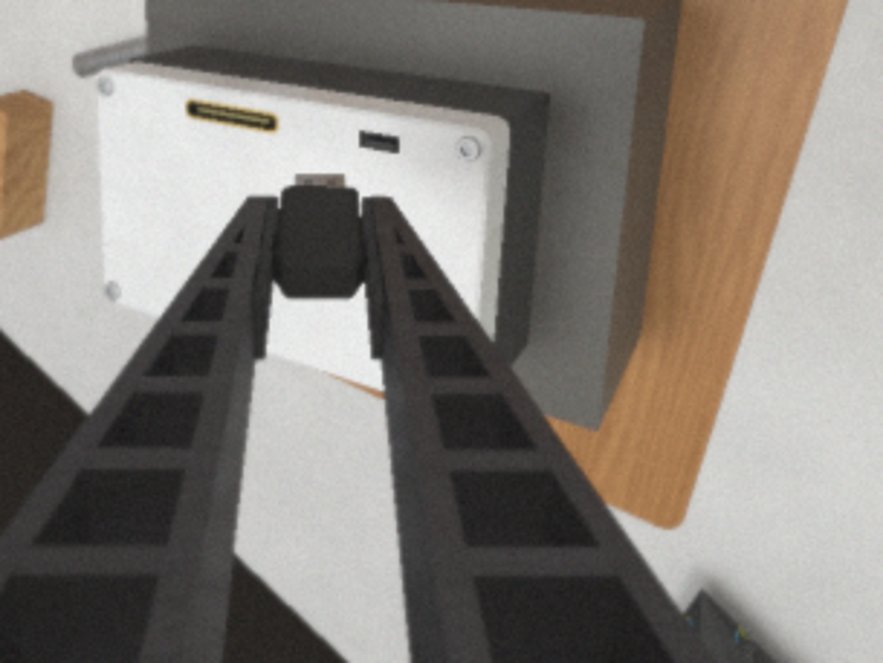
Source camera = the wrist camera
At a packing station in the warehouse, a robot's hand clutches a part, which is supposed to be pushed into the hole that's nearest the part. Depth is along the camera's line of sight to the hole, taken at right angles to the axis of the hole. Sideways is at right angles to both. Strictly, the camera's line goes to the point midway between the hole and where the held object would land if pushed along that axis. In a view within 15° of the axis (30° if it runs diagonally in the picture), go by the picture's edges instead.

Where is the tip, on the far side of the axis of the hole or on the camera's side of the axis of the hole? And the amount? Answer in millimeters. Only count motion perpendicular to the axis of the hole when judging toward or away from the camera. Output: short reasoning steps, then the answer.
Tip at x=319, y=181, hole at x=378, y=142
Gap along the axis ≈ 39.4 mm
Pushed straight in, it lands at x=391, y=143
Its miss has a component of 10.2 px towards the camera
Scale that way ≈ 3.13 px/mm
Offset = 10.2 / 3.13 = 3.3 mm
So: 3.3 mm to the camera's side

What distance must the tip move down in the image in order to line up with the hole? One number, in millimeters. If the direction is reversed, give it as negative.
-2.0

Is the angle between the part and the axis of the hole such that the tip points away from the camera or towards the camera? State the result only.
Away

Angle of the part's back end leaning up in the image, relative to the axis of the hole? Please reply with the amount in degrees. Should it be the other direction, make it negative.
-19

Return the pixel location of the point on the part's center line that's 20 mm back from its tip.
x=319, y=216

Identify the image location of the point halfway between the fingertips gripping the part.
x=319, y=220

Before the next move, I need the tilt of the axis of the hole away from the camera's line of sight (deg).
30

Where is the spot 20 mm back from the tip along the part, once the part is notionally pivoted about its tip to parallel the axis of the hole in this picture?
x=273, y=206

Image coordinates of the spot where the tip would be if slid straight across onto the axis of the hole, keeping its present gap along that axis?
x=305, y=179

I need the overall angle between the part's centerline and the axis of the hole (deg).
30
